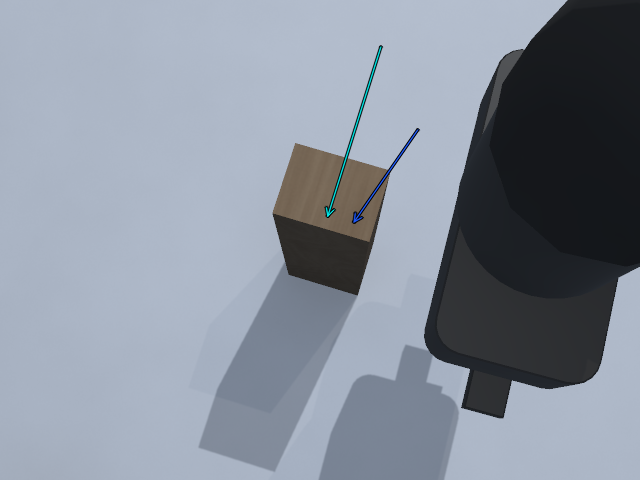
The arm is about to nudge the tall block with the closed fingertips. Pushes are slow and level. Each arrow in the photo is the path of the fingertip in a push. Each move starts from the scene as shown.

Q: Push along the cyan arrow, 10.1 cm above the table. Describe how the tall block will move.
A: It starts to tip over.

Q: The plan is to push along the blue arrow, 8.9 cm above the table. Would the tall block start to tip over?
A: Yes.
